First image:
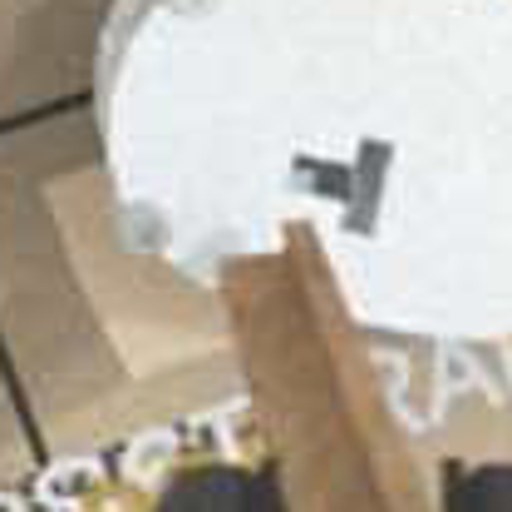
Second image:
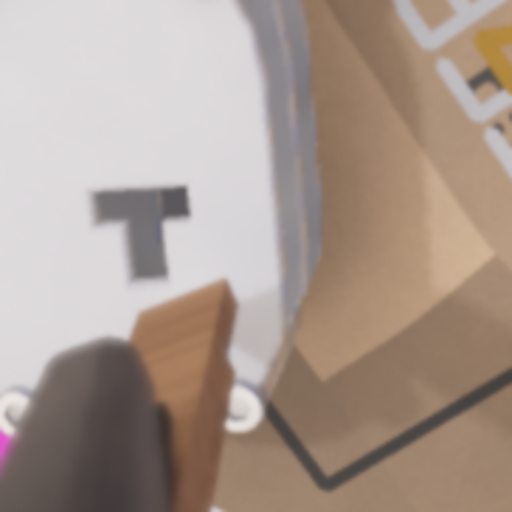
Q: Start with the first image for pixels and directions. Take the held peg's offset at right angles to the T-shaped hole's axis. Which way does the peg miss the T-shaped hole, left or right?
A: left
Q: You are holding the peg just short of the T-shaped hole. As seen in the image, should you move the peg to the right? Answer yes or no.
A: Yes
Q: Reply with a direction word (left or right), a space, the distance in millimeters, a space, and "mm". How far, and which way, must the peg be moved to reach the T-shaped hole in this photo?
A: right 8.5 mm
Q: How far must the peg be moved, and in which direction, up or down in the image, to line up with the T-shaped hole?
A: 5.2 mm up
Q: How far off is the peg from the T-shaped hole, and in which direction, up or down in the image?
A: 5.2 mm down
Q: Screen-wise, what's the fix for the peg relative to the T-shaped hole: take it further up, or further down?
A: Take it further up on the screen.
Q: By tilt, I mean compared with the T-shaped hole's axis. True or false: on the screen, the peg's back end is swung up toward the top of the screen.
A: False
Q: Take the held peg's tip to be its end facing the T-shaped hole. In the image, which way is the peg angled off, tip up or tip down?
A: Tip up
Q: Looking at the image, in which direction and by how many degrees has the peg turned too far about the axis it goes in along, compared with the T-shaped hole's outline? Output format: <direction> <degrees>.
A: counterclockwise 18
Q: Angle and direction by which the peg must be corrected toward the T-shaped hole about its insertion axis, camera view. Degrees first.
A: 18° clockwise
